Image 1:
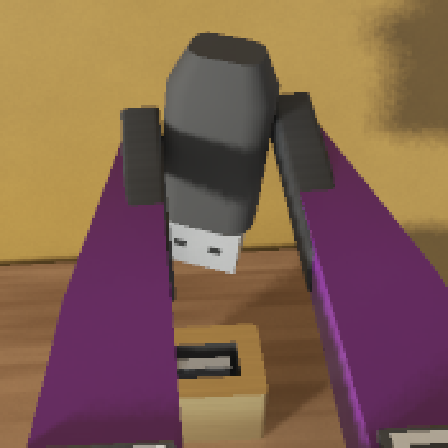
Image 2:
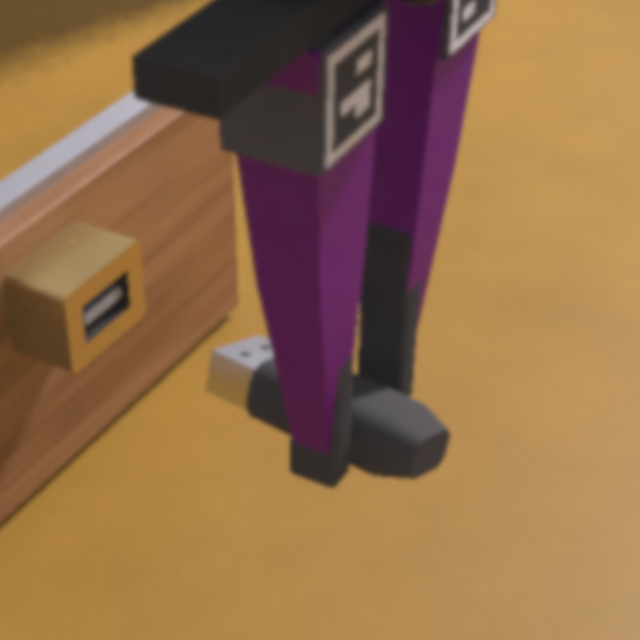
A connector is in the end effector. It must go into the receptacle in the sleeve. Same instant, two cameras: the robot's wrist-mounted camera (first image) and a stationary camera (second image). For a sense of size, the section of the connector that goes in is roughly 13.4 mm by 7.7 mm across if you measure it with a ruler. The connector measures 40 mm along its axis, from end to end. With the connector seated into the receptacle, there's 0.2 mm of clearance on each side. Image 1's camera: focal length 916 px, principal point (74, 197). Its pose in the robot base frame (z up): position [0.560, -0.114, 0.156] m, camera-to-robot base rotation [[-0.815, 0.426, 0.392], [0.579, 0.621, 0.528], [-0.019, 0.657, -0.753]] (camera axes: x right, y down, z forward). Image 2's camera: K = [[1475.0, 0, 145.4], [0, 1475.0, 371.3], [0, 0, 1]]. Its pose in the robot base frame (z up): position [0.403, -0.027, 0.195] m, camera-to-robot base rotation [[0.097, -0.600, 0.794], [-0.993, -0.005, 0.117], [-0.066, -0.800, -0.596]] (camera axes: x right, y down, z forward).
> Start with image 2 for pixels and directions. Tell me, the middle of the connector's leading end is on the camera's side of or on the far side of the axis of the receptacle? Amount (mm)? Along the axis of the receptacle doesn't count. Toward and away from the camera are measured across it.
1.6 mm to the far side
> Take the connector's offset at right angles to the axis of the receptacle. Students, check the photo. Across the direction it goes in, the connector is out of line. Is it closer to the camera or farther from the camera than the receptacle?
Farther
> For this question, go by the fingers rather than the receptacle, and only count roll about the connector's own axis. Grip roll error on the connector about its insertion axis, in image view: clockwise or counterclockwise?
clockwise
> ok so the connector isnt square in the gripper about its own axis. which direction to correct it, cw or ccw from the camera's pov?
ccw
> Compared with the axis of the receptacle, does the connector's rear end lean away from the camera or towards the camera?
Towards
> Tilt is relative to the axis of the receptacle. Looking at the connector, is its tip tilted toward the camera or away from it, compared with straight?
away
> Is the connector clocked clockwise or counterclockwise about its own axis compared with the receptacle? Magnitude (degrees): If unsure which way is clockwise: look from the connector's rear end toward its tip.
18 degrees clockwise
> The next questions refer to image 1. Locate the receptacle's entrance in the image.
(202, 360)
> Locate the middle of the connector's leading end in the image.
(199, 250)
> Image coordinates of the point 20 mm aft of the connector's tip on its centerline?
(212, 160)
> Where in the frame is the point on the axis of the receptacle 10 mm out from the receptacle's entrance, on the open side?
(201, 325)
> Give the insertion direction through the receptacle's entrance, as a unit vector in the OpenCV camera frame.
[0.10, 0.75, 0.65]
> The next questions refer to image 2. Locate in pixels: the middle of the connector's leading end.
(231, 362)
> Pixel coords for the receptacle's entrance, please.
(106, 306)
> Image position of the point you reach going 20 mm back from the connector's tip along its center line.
(325, 405)
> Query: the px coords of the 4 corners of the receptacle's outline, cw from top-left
(81, 307), (127, 269), (130, 306), (85, 344)
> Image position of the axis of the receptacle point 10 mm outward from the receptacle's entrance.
(151, 322)
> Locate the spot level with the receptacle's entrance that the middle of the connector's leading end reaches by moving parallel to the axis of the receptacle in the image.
(107, 318)
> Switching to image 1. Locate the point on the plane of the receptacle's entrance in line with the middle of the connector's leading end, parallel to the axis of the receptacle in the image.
(201, 350)
